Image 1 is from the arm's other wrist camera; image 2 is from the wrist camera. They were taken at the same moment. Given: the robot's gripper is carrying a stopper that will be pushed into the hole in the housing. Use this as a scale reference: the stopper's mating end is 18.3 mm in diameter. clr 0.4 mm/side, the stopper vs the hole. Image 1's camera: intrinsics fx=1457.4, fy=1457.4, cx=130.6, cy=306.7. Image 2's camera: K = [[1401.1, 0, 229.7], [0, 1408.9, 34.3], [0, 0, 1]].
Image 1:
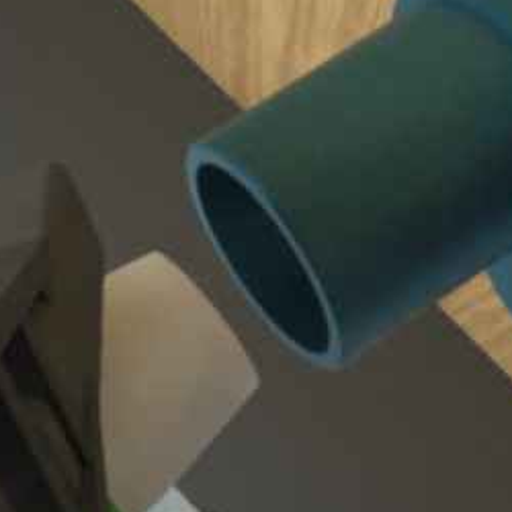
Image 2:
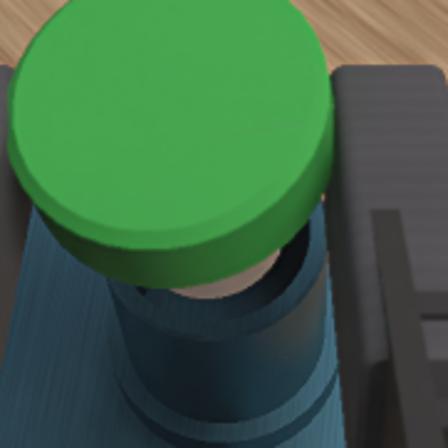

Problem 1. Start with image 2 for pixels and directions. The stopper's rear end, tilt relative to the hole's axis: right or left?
left

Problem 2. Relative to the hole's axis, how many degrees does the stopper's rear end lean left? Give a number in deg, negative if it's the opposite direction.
6

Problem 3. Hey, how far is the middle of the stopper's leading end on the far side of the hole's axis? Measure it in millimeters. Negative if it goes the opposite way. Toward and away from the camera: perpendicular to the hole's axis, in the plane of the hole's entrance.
-3.5
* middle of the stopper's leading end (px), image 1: [204, 319]
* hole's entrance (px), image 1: [260, 259]
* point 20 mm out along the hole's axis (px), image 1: [61, 389]
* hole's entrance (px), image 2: [213, 228]
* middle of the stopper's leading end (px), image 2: [210, 227]
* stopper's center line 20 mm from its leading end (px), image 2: [172, 118]
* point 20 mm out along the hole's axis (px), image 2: [200, 126]
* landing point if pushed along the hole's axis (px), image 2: [215, 261]
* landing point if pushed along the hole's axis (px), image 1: [280, 270]
